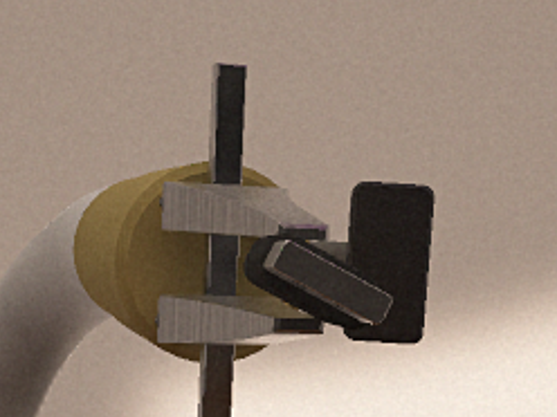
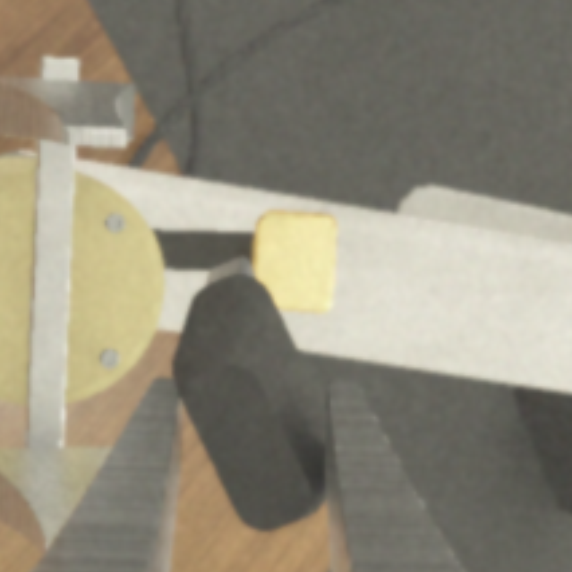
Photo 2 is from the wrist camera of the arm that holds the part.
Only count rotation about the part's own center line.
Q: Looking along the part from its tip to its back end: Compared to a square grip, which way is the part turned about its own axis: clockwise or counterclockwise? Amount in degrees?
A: clockwise, 26 degrees
